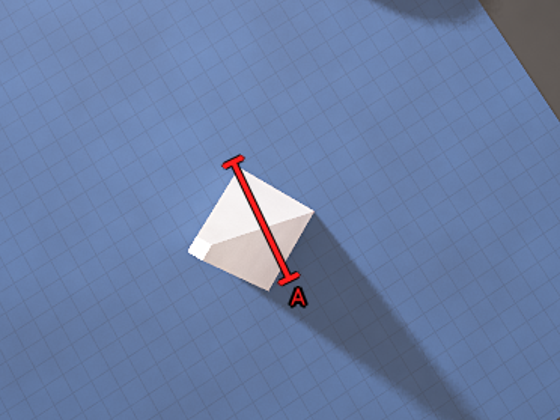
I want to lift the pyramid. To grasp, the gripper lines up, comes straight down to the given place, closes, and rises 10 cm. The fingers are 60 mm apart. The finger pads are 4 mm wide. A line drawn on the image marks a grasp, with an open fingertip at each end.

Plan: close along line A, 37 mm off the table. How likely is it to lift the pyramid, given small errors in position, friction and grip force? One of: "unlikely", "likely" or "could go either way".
unlikely
